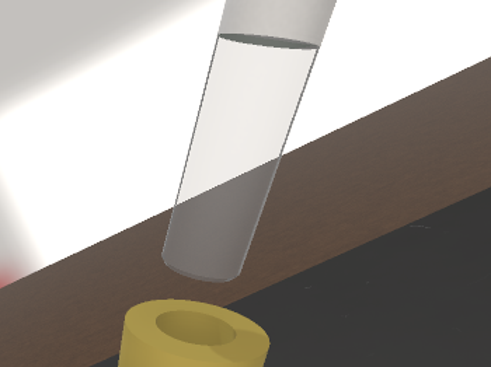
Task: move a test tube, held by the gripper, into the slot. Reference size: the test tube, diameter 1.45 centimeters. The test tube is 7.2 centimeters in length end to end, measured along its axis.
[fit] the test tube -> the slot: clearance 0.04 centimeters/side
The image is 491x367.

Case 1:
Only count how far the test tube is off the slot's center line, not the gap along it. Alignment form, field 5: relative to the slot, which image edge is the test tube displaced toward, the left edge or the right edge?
Left edge
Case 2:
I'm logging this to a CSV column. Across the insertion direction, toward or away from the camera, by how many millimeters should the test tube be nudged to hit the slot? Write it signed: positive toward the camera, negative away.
2.4
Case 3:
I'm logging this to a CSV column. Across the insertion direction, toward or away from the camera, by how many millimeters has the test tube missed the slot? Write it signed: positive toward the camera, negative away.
-2.4
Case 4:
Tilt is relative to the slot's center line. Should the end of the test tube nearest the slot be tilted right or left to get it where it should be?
right
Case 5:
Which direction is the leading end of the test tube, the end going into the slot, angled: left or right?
left
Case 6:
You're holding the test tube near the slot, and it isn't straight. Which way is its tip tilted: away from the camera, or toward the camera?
away
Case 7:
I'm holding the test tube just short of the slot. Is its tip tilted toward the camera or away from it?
Away from the camera.
